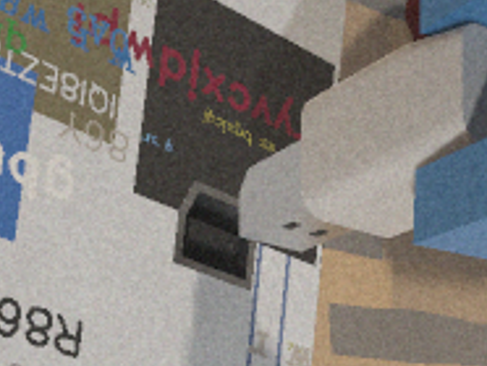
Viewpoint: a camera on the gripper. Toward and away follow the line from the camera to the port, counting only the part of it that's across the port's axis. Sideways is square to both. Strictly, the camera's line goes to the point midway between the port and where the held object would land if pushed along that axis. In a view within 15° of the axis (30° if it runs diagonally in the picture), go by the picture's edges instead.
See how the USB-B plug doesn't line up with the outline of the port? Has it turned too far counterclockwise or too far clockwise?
counterclockwise
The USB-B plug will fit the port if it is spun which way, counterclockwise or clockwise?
clockwise
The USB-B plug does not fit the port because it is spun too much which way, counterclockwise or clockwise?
counterclockwise
